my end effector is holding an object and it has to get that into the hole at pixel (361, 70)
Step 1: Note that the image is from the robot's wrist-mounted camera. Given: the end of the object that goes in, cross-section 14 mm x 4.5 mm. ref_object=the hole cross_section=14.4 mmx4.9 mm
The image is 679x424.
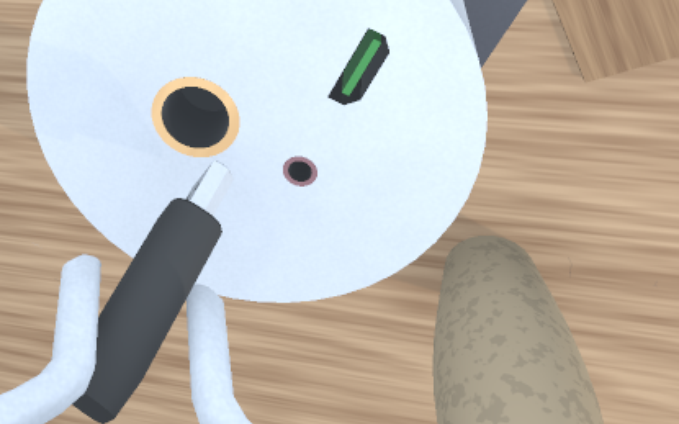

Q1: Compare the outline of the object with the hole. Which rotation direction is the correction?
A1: Counterclockwise
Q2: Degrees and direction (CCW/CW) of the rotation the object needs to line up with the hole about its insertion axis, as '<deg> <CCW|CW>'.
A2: 3 CCW
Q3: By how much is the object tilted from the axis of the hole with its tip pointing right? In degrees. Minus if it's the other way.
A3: 14
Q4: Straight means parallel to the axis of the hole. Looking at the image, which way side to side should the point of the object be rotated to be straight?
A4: Left
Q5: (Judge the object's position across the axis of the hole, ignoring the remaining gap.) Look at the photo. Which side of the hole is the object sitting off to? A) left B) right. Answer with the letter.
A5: A
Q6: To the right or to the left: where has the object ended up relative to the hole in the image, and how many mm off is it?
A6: To the left, 19.8 mm
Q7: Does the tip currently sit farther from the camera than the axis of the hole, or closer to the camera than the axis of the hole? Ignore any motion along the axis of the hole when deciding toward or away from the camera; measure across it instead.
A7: farther
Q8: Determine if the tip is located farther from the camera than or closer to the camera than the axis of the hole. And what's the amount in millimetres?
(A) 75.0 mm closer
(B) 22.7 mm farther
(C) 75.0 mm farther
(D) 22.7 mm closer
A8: B
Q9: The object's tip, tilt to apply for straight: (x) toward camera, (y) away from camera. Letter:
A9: y
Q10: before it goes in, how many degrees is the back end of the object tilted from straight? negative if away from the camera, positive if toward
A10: -29°
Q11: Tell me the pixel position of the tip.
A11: (214, 179)
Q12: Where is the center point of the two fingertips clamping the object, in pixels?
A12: (143, 278)
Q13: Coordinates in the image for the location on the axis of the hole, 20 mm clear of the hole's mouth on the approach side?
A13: (358, 130)
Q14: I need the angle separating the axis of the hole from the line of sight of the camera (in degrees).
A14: 26 degrees
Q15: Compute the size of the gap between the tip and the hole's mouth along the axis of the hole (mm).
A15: 7.6 mm
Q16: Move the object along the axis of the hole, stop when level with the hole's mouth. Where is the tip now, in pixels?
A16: (222, 156)
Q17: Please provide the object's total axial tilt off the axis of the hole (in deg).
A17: 32 degrees
